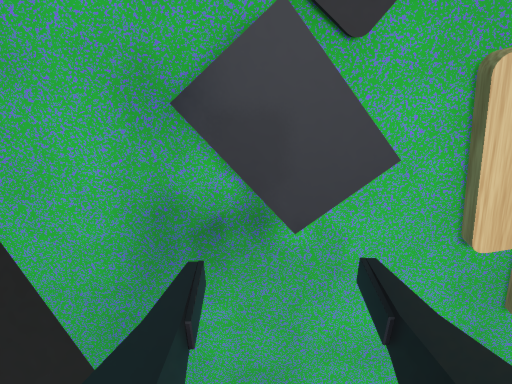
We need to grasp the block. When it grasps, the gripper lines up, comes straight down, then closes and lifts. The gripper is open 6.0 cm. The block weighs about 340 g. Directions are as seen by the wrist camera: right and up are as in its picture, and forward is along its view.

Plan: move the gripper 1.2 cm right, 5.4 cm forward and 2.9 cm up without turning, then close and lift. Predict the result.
It slips out as the fingers close.

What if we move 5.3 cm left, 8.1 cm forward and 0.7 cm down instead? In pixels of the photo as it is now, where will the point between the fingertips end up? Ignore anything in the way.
(188, 252)

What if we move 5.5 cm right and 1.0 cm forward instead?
(410, 265)
